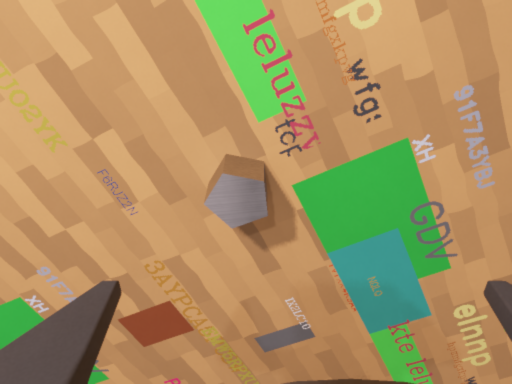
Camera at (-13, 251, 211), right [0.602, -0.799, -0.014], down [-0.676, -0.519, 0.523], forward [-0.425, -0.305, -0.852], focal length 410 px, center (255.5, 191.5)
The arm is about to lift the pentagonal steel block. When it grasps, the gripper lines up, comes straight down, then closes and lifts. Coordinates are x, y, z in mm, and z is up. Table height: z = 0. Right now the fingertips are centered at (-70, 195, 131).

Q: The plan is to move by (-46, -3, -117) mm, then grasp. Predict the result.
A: It's held firmly, and lifts cleanly.

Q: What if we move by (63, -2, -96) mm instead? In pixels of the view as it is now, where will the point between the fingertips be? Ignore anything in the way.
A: (385, 28)

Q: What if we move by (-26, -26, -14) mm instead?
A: (306, 336)
